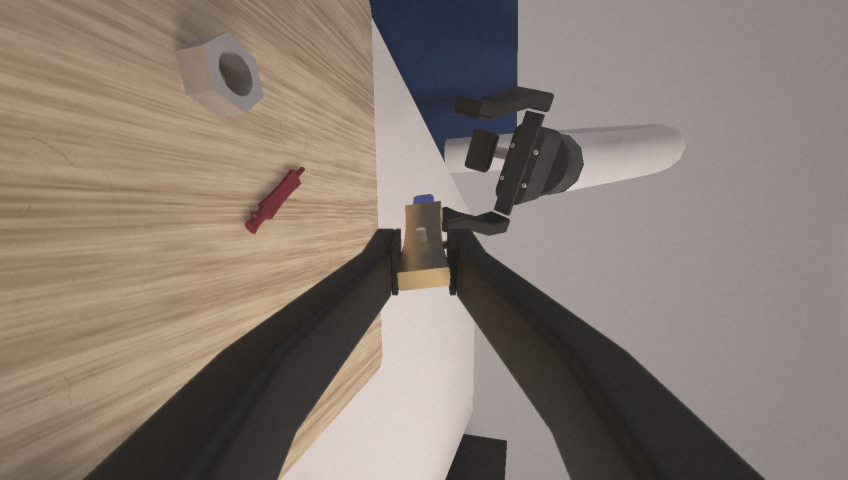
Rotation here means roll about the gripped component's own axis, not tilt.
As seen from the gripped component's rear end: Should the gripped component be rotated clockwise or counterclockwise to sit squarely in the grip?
Clockwise
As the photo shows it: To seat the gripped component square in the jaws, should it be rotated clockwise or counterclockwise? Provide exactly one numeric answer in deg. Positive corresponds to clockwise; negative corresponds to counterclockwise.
8
